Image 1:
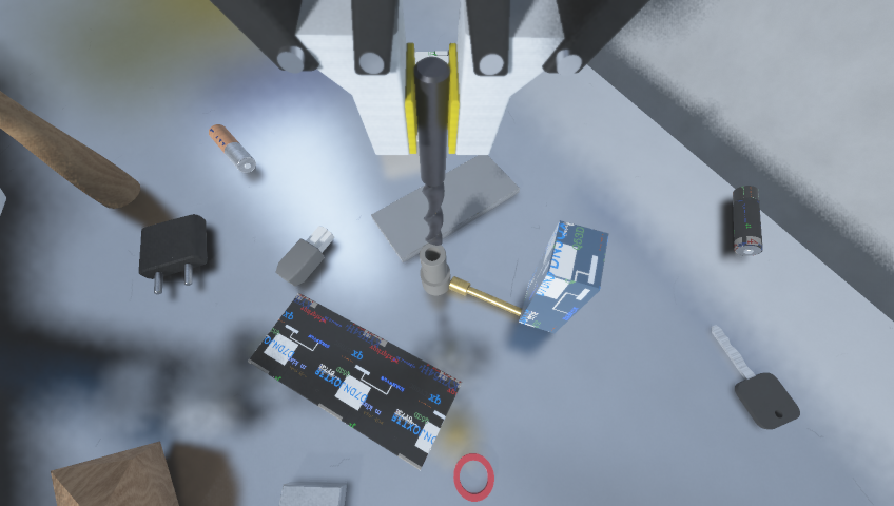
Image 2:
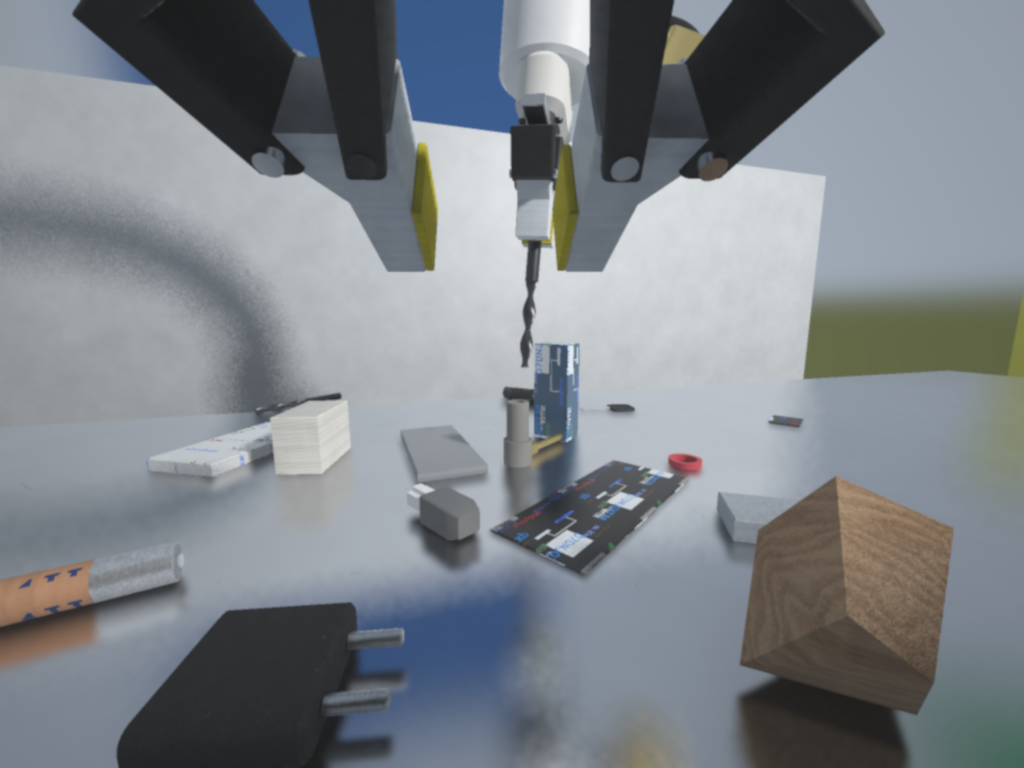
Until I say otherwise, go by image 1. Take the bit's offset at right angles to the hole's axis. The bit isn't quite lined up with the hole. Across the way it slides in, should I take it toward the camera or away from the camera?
away
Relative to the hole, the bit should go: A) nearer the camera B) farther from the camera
B
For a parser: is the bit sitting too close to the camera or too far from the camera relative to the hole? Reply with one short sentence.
It is too close to the camera.
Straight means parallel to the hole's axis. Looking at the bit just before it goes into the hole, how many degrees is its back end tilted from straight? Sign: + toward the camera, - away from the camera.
+4.4°
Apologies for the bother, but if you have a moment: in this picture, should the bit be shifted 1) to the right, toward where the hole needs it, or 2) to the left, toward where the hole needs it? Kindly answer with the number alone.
2
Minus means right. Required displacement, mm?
1.4 mm
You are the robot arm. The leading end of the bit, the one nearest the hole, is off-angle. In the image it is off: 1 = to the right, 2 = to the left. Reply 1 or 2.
2
